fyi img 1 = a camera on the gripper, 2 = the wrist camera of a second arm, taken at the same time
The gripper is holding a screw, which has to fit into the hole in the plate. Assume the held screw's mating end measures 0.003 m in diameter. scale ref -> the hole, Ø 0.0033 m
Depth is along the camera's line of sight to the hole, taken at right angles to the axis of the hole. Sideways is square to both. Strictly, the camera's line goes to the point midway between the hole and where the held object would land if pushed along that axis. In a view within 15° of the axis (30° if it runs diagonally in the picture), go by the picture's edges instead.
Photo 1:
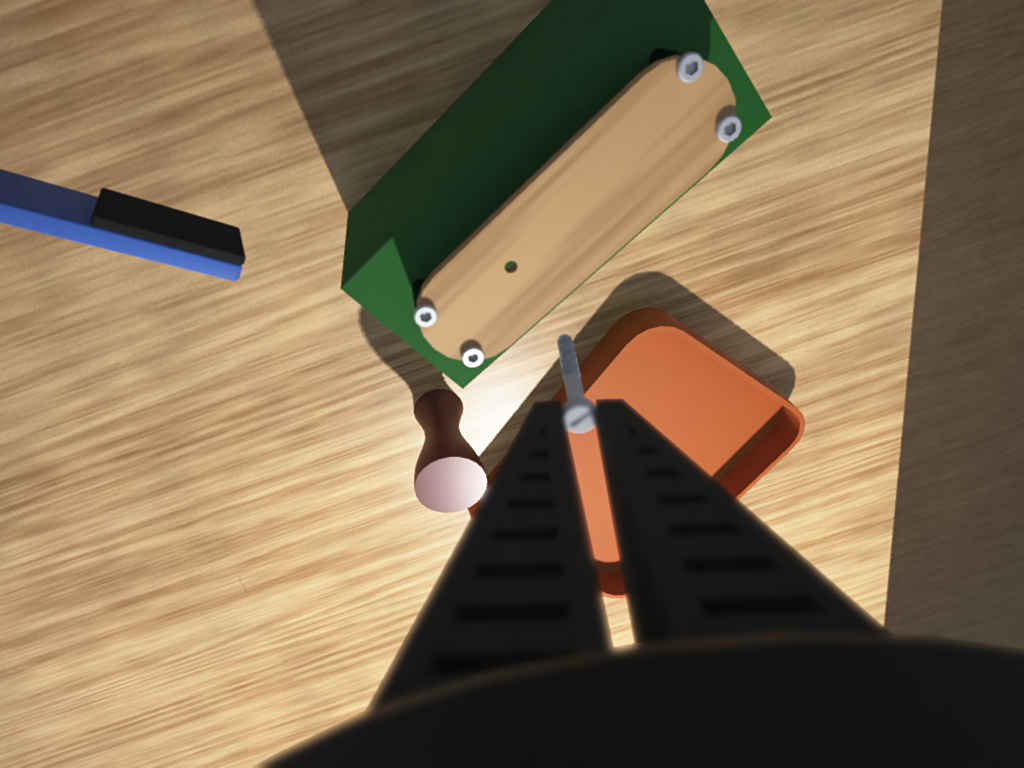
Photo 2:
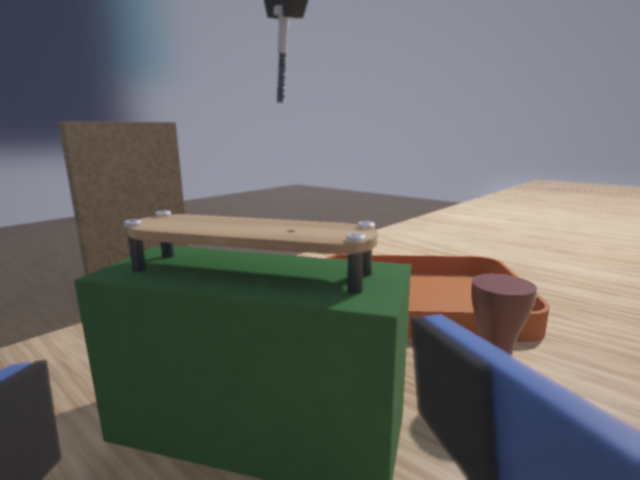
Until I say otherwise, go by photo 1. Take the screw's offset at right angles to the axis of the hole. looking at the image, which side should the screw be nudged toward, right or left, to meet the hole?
left

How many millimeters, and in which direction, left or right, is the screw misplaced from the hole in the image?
2.9 mm, right

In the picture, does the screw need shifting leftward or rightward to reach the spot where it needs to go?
It needs shifting leftward.

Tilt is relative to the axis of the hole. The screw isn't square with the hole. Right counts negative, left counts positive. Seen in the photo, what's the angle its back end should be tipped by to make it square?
-8°

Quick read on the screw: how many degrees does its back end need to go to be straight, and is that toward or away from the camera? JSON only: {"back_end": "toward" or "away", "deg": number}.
{"back_end": "away", "deg": 4}
